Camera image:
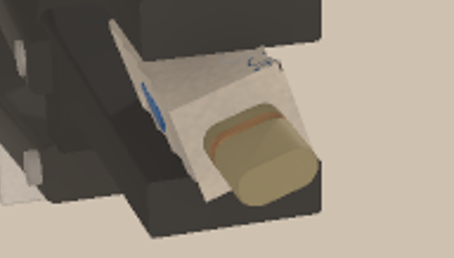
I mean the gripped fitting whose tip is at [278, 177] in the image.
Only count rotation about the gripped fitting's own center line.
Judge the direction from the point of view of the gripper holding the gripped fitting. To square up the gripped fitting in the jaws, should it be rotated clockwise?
No
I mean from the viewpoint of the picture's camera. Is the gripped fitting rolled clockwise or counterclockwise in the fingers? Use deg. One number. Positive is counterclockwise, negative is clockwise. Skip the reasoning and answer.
19
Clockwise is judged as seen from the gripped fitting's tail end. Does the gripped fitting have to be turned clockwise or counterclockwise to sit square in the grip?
Counterclockwise
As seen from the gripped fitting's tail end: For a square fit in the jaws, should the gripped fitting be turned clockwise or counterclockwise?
Counterclockwise
